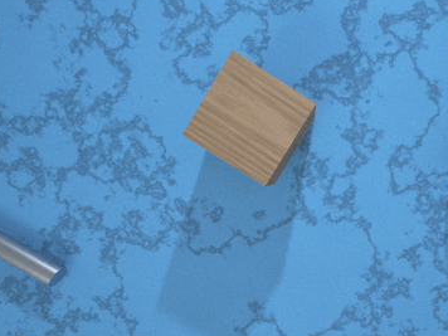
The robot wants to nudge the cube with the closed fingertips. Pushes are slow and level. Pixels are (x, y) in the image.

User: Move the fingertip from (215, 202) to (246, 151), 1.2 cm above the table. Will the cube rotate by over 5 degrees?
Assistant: No
